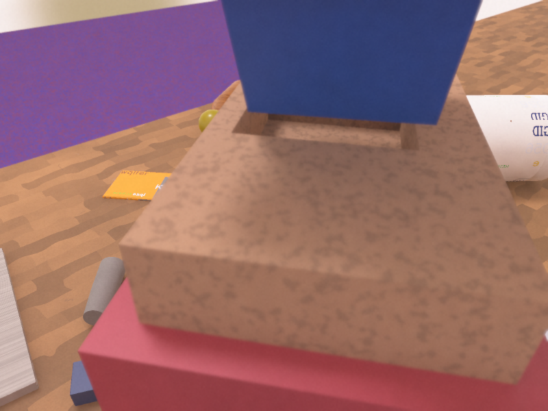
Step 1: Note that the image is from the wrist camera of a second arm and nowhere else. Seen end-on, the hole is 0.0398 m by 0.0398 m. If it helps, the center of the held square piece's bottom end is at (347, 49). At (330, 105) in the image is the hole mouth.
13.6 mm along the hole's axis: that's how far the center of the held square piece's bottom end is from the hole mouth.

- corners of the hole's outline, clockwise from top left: (267, 74), (408, 84), (419, 150), (231, 132)
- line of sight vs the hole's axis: 68°
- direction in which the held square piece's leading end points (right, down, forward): [0.09, 0.45, 0.89]
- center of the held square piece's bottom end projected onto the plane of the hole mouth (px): (341, 106)
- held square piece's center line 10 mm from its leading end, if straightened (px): (352, 2)
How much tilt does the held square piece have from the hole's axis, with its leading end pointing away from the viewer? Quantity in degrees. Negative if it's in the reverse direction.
+28
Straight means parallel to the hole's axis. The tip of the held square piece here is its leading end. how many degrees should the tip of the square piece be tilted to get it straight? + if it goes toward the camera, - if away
+28°
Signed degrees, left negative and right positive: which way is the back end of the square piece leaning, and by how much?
-2°
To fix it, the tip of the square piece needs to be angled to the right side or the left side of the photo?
It needs to be angled to the left side.
